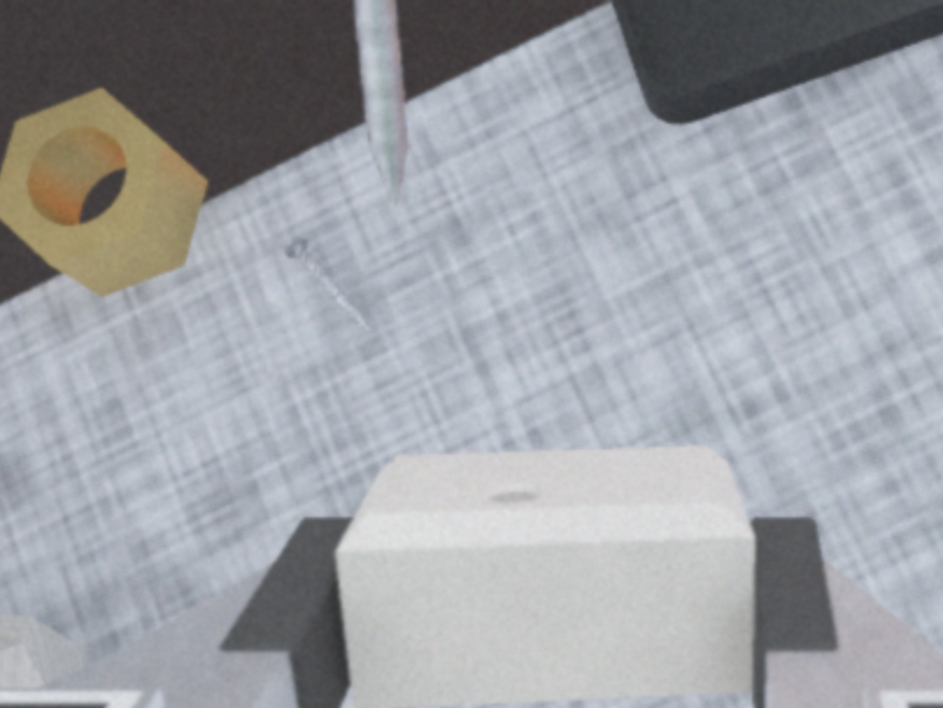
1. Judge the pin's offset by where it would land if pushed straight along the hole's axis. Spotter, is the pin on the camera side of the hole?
Yes
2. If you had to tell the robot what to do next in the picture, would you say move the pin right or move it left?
I'd say move it right.
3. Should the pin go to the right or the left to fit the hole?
It should go to the right.
